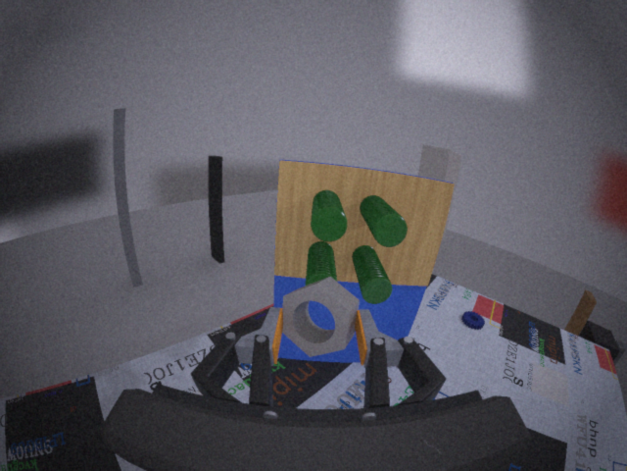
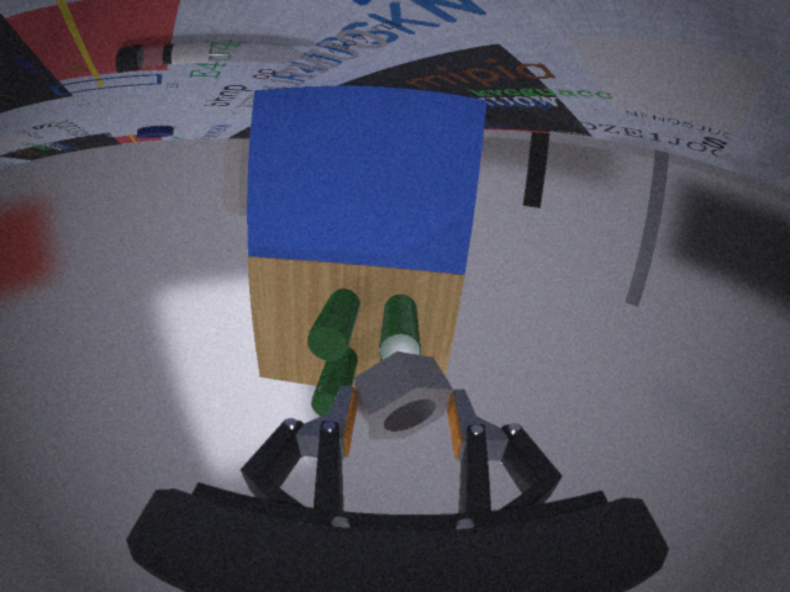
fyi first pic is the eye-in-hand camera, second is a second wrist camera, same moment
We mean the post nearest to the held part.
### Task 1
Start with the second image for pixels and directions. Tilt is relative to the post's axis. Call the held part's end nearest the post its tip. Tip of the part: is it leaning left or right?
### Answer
Left.
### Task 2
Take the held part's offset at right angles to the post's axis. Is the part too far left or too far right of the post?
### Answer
left
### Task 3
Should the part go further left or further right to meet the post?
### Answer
right
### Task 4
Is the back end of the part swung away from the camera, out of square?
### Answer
Yes
